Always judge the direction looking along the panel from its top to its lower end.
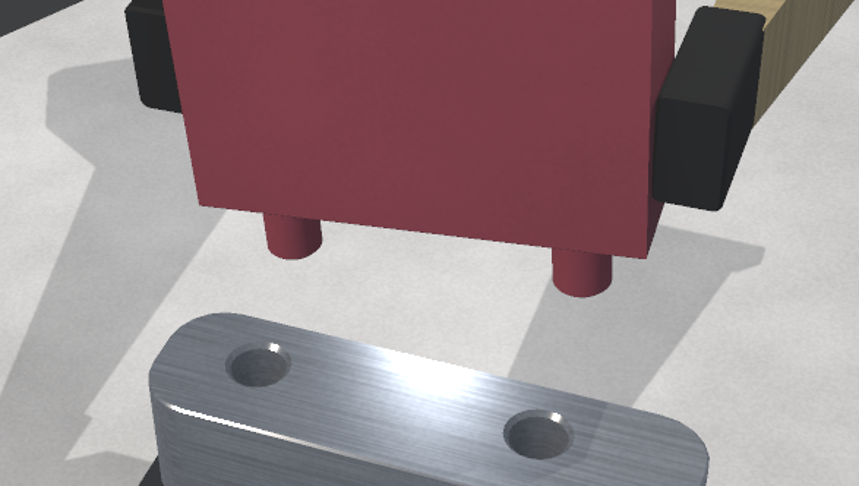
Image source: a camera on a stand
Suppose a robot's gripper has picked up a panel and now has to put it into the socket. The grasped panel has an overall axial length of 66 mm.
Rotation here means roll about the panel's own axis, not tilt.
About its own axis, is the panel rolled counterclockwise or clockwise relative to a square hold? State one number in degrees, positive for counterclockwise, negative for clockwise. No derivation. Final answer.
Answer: 3
